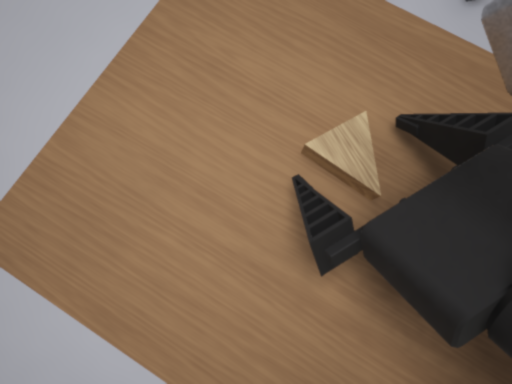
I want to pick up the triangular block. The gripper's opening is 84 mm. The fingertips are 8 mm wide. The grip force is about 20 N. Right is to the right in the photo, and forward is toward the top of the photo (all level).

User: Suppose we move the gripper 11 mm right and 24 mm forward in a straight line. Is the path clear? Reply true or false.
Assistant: false
